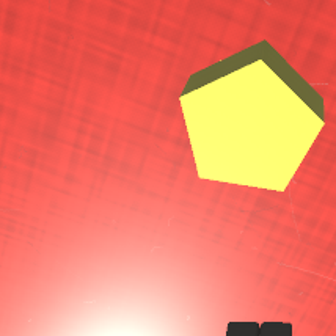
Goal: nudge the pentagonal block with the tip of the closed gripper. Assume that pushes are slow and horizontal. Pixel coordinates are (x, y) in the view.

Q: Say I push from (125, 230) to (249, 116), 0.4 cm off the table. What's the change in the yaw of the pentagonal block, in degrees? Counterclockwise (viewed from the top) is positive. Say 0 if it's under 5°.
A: 0
